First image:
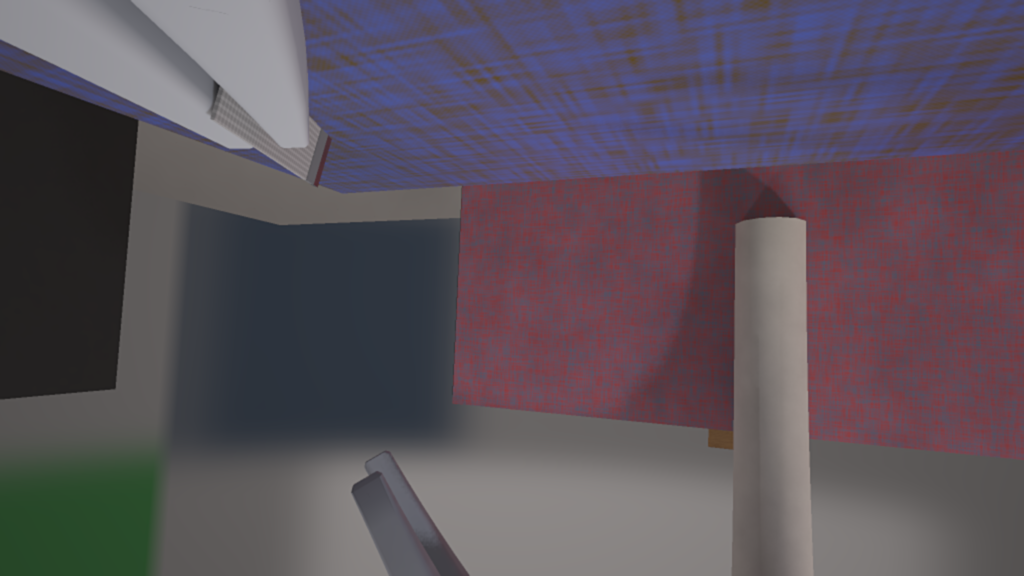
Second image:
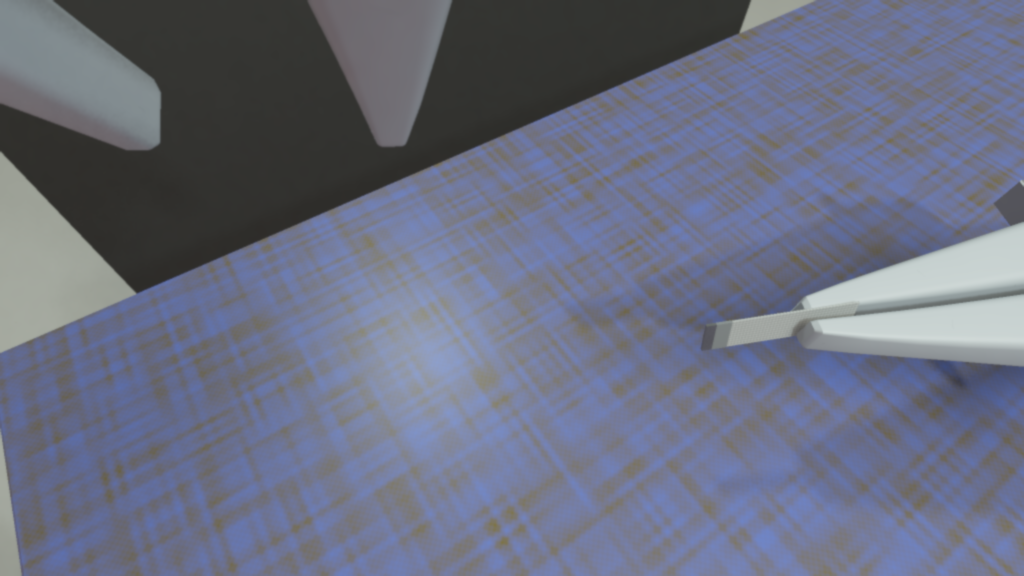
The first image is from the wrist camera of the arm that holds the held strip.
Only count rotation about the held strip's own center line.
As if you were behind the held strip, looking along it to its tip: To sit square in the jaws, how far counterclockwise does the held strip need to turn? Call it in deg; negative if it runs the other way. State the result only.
18
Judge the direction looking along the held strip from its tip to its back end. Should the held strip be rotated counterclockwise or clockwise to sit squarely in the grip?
clockwise
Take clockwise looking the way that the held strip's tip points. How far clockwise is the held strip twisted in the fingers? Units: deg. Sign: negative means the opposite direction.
18
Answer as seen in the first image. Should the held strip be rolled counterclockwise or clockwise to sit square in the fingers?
counterclockwise
